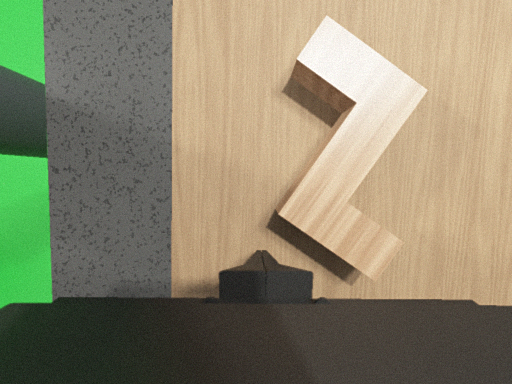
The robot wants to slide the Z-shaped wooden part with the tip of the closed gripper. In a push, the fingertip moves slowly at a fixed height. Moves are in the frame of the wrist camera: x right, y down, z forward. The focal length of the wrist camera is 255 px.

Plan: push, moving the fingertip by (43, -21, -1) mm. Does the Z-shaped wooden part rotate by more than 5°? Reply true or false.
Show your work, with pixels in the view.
The push goes from (261, 256) to (342, 217).
In the view, it goes mostly right.
The center of mass is at (344, 154). Projected to the push's height, it's at (340, 155).
The push's line passes below the center of mass.
Pushing right, below the center of mass, turns it counterclockwise.
Answer: true
